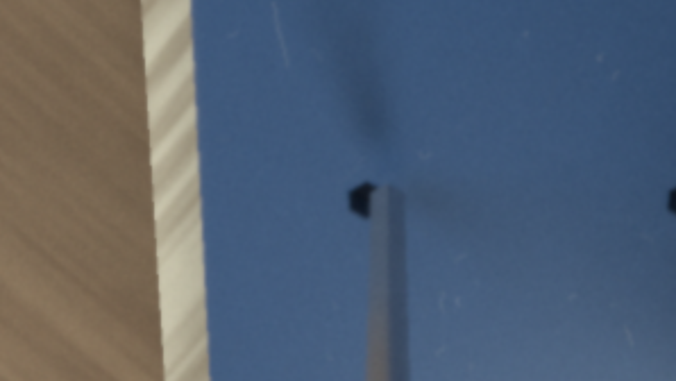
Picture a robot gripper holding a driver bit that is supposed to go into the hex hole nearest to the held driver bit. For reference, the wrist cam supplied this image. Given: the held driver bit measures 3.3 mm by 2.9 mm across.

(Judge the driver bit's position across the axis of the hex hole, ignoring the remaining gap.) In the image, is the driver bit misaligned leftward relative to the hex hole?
No

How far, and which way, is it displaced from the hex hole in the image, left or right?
1.8 mm right

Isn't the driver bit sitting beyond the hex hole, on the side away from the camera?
No
